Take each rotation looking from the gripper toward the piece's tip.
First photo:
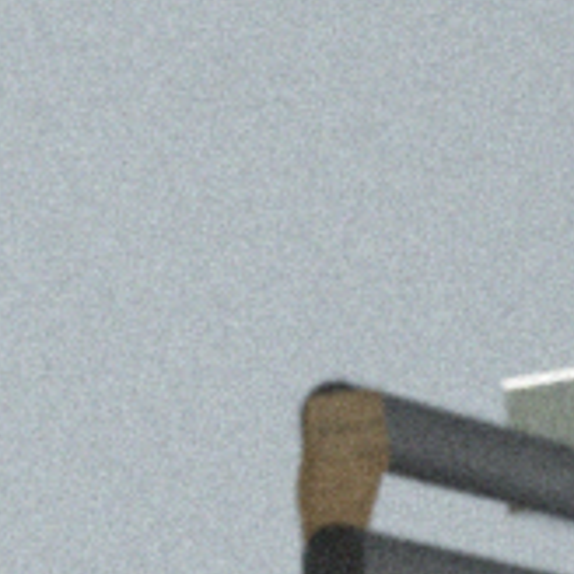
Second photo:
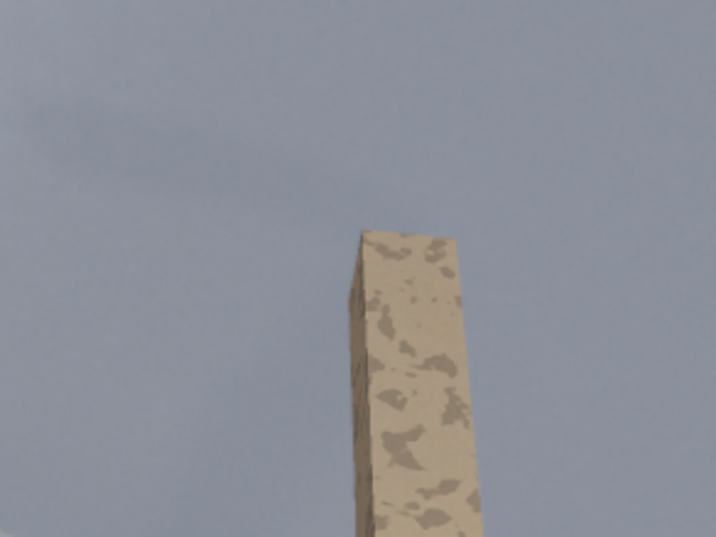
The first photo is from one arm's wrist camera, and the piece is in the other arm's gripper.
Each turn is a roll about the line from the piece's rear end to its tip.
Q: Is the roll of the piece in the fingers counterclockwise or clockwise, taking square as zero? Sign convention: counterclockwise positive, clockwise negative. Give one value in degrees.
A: -7.1
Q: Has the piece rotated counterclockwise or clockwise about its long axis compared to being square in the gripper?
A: clockwise
